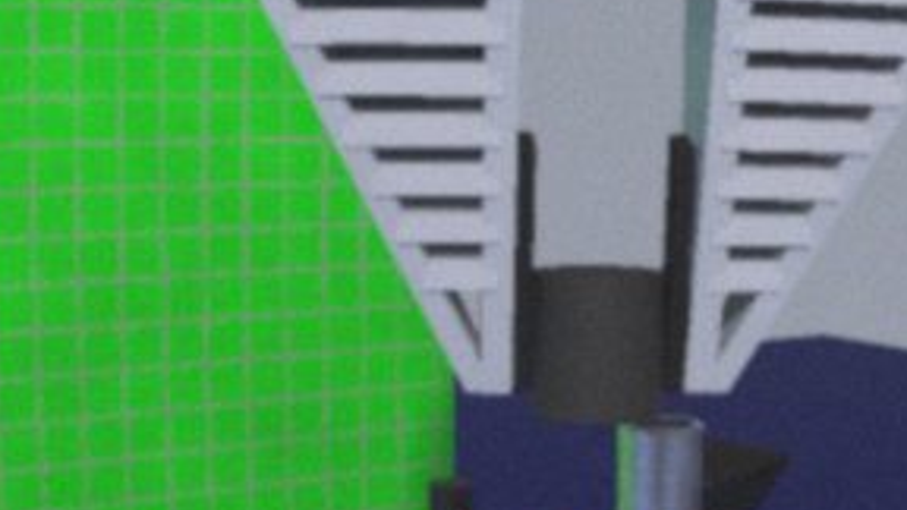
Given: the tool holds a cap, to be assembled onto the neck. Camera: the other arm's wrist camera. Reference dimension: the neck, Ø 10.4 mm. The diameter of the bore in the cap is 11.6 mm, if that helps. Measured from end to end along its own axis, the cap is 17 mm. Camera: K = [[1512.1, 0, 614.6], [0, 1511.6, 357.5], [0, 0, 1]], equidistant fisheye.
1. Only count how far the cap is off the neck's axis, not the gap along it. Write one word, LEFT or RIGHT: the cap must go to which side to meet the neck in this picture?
RIGHT
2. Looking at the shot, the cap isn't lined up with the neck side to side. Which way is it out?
Left
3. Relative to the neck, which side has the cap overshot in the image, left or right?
Left
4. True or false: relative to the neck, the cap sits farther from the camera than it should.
False
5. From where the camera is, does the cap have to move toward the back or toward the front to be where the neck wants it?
back
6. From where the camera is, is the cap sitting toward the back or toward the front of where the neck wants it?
front
